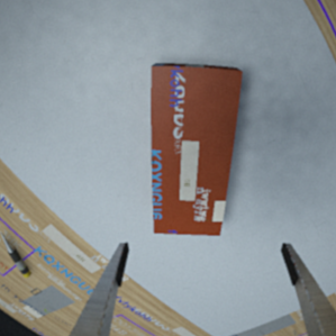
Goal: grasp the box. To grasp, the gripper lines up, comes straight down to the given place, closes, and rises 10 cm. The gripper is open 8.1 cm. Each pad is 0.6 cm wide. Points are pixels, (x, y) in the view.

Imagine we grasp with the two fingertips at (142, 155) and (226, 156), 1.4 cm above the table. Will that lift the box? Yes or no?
No
